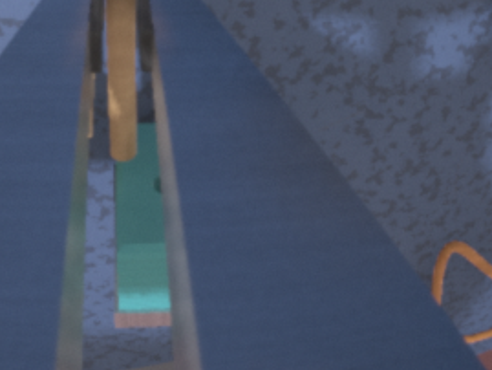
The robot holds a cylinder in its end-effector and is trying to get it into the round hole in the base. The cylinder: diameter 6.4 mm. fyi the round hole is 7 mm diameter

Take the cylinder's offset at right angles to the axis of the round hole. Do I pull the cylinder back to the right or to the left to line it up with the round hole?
right
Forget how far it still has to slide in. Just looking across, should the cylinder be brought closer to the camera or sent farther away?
closer
